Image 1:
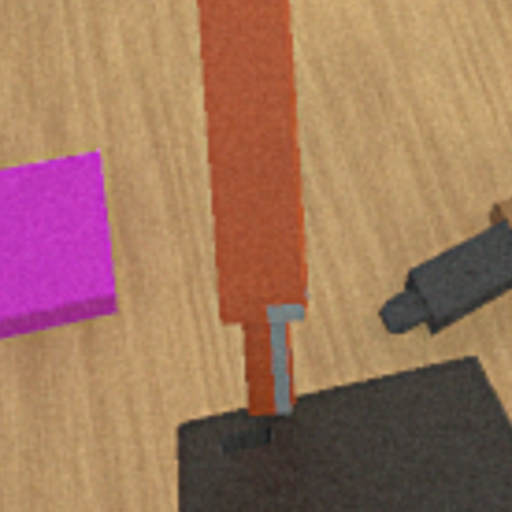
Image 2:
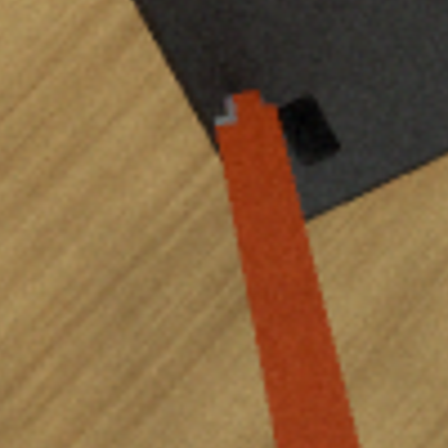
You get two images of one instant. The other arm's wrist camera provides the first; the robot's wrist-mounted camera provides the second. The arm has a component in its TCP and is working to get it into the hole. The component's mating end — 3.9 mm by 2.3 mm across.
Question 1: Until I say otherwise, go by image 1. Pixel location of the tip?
(271, 406)

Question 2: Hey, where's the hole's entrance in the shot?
(245, 440)

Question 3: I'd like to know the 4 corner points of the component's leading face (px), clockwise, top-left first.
(251, 399), (296, 397), (292, 413), (247, 415)

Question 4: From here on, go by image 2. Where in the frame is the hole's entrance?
(307, 131)

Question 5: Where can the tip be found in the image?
(247, 121)

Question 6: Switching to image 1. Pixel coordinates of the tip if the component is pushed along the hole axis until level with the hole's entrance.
(272, 414)

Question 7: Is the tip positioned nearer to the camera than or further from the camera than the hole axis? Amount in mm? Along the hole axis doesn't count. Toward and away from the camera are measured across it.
Further, 2.9 mm

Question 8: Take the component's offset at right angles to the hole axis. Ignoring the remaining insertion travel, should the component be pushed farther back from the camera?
No.

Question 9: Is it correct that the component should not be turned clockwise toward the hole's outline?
Yes

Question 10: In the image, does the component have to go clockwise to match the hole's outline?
No.

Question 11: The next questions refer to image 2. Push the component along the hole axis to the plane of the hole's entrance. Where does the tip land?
(247, 117)

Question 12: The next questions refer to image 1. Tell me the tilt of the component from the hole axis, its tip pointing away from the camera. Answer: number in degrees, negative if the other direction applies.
3

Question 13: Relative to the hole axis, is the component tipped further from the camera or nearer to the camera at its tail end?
Nearer

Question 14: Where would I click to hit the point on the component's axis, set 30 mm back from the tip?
(248, 66)

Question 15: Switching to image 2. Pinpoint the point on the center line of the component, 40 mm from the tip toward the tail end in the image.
(303, 374)

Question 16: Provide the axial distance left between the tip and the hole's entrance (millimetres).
0.7 mm
